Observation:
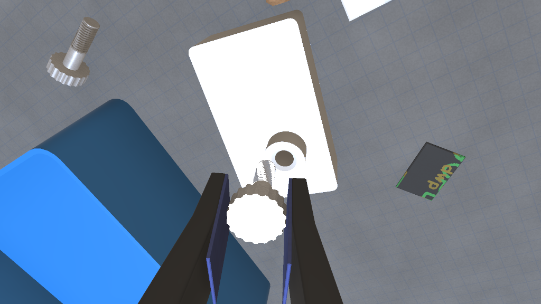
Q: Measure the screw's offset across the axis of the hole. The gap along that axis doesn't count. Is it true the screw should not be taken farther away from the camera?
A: No

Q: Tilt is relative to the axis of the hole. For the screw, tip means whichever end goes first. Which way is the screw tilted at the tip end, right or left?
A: Left

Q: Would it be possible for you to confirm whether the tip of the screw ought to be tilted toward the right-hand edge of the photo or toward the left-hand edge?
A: It ought to be tilted toward the right-hand edge.

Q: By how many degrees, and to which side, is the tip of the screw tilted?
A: 3° to the left

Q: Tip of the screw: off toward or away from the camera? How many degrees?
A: Away, 6°

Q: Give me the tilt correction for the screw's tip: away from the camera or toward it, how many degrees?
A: Toward the camera, 6°

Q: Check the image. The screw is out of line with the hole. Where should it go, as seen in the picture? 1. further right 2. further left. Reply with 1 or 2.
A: 1

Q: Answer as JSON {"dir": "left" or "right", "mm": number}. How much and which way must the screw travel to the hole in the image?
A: {"dir": "right", "mm": 6}

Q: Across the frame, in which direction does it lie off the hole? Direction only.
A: left
